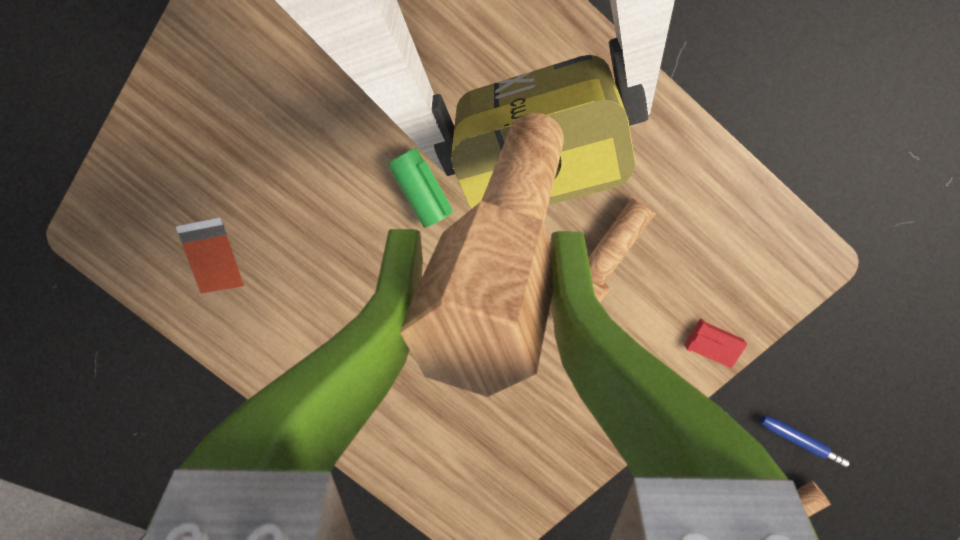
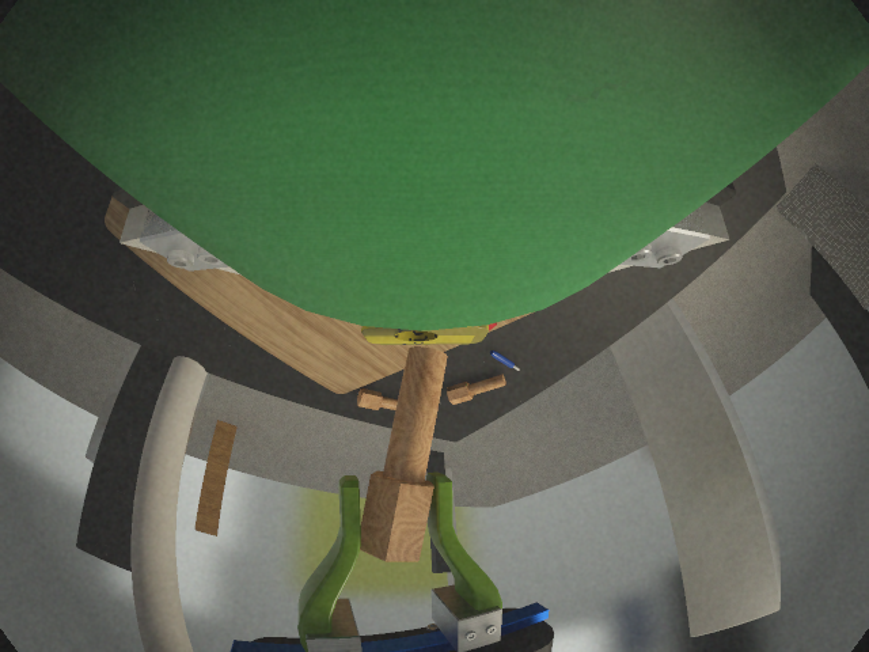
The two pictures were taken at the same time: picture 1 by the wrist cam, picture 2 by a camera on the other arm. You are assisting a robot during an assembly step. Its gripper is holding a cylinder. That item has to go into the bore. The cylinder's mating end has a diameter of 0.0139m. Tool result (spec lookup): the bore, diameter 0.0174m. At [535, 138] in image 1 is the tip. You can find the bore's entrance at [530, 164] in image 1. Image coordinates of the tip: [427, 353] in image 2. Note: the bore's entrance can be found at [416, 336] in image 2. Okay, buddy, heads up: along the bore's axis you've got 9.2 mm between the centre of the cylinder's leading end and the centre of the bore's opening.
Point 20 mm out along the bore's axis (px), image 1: [533, 208]
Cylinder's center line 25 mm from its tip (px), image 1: [517, 194]
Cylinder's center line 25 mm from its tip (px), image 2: [414, 423]
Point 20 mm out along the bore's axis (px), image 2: [416, 387]
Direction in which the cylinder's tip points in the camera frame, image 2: [0.18, -0.92, 0.35]
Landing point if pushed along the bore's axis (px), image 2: [427, 328]
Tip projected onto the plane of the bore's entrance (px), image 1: [533, 120]

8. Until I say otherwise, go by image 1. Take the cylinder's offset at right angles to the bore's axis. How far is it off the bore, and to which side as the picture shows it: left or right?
2.2 mm to the right

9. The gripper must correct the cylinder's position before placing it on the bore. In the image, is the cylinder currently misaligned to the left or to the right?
To the right

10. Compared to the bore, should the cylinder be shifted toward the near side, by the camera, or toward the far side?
Toward the far side, 13.2 mm.

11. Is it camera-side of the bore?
Yes.

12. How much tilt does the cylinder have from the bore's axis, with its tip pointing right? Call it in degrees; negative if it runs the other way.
12

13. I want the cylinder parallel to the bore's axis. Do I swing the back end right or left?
Right

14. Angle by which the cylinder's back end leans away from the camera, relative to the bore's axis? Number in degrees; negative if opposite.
-3

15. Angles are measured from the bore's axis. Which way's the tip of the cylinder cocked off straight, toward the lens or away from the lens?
Away

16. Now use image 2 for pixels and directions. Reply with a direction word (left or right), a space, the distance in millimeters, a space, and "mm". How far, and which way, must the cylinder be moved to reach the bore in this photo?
left 4.3 mm

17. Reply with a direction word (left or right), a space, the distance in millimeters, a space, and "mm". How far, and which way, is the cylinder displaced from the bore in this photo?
right 4.3 mm
